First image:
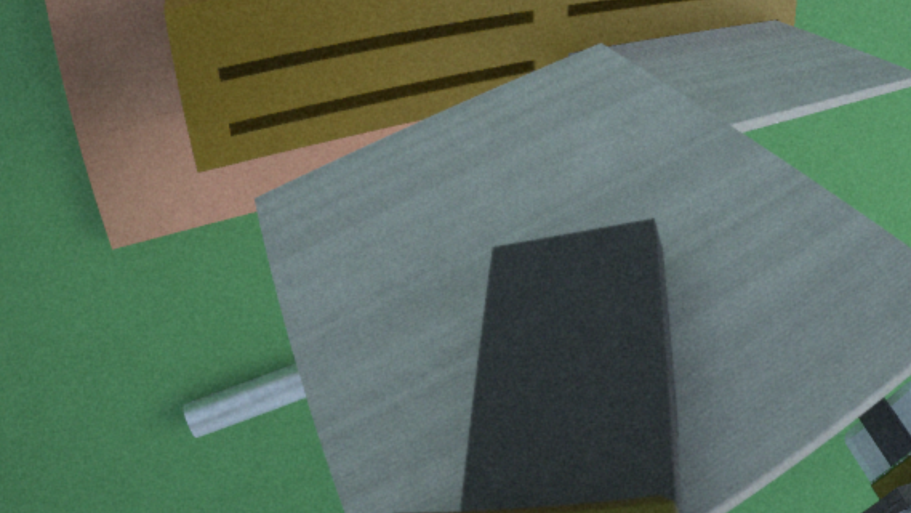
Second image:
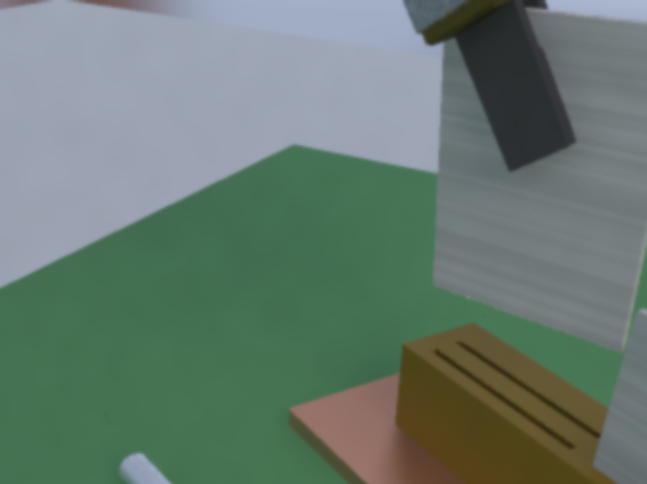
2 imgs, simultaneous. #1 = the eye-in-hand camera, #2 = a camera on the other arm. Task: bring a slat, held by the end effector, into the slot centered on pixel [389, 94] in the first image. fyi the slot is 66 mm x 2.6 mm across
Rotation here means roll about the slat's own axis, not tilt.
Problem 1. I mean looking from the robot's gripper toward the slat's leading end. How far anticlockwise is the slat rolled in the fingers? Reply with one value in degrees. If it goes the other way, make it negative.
-6

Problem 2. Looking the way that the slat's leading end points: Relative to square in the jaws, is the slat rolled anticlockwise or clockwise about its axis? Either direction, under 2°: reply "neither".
Clockwise

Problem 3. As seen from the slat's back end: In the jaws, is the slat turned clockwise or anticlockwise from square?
Clockwise

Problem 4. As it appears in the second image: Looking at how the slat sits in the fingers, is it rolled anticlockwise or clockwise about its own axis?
Clockwise
